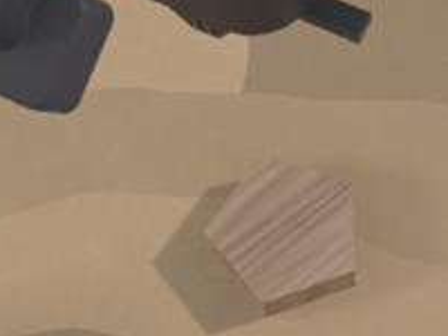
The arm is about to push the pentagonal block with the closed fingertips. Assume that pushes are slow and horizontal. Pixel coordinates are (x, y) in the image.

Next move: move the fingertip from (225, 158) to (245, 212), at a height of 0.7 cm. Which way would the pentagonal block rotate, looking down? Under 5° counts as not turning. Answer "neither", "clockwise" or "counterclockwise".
counterclockwise

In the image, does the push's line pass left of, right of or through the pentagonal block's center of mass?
Left of it

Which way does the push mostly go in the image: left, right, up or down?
down
